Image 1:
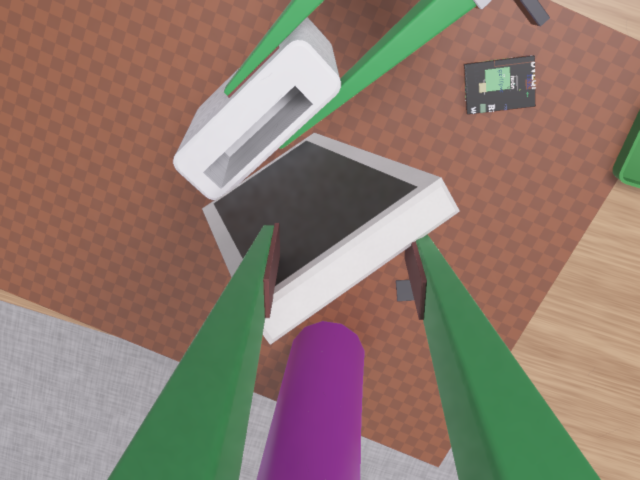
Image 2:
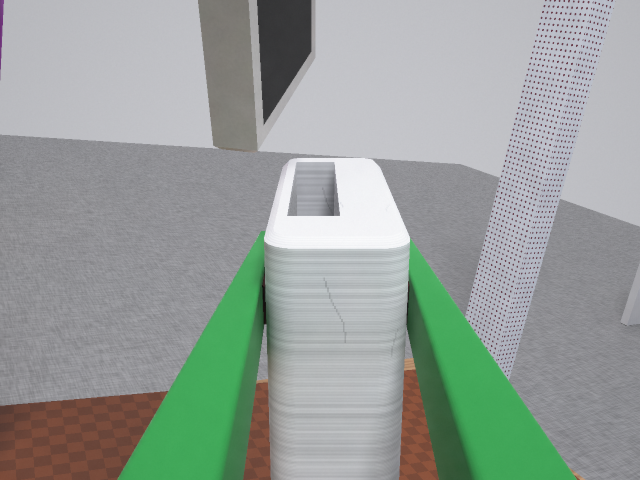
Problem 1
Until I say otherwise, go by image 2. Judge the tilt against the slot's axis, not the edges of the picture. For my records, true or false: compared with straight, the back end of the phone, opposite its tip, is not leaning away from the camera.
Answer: True
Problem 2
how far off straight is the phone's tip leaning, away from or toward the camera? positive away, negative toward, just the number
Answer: +18°
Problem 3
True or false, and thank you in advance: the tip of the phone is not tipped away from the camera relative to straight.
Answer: False
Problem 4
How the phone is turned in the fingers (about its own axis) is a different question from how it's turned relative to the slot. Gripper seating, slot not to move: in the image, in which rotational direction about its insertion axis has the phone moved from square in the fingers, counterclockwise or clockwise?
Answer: Counterclockwise
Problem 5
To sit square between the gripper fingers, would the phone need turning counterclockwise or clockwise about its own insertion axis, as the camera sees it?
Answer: Clockwise
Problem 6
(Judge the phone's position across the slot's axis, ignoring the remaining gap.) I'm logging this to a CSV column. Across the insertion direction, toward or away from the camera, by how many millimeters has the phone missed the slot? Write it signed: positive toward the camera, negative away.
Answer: -5.0
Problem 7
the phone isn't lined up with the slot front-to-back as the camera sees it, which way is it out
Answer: back, away from the camera
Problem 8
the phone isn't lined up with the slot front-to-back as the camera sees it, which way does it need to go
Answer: forward, toward the camera
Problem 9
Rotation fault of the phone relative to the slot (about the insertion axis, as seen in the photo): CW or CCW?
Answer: CW
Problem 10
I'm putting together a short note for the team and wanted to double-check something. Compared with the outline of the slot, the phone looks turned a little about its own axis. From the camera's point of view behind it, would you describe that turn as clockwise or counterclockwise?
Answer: Clockwise
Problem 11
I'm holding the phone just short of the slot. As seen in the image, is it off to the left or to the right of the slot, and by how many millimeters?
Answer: To the left, 10.8 mm
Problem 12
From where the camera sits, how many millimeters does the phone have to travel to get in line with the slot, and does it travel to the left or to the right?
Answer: 10.8 mm, to the right
